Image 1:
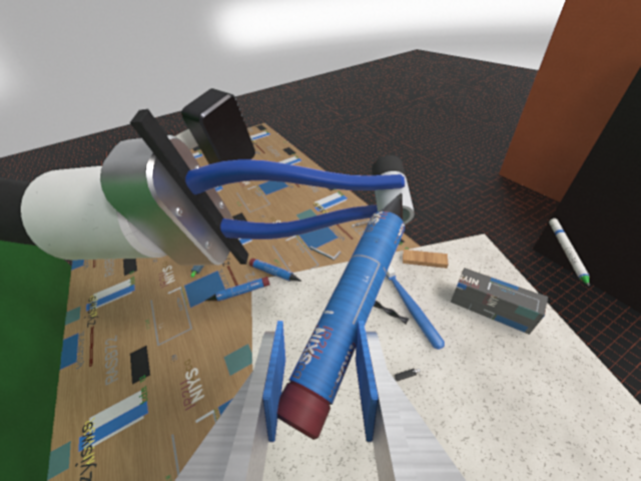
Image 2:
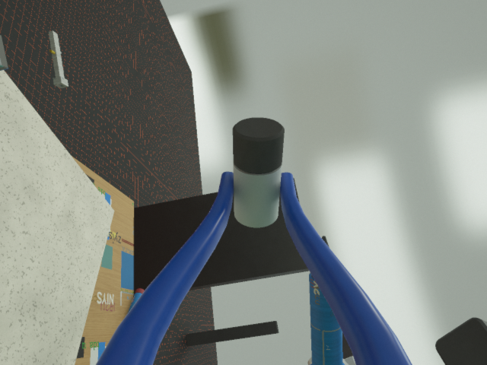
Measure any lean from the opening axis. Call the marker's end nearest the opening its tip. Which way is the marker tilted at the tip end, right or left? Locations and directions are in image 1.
Right
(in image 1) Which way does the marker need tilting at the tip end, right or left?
Left
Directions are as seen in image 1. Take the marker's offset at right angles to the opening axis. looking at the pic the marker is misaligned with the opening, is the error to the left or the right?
to the right
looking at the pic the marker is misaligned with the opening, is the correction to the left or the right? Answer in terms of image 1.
to the left
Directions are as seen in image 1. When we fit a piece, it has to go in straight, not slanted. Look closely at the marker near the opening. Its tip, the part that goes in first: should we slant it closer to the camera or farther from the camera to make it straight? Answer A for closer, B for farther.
A
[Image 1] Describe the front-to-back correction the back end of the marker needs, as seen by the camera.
Leaning away from the camera
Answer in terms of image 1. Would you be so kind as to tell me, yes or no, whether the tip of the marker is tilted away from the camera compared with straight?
Yes
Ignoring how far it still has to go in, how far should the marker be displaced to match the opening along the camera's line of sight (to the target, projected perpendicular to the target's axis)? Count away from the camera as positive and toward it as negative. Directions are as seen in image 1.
+30.0 mm
